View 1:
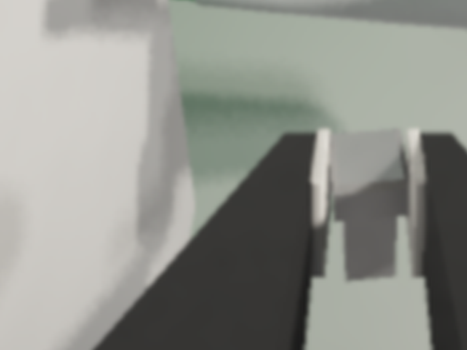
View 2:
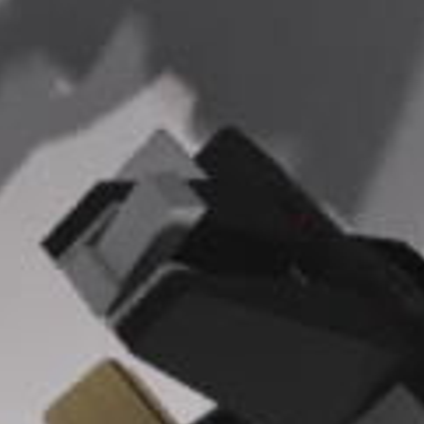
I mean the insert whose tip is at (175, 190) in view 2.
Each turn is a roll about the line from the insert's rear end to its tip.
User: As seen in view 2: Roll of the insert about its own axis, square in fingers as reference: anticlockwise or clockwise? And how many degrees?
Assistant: 6° clockwise
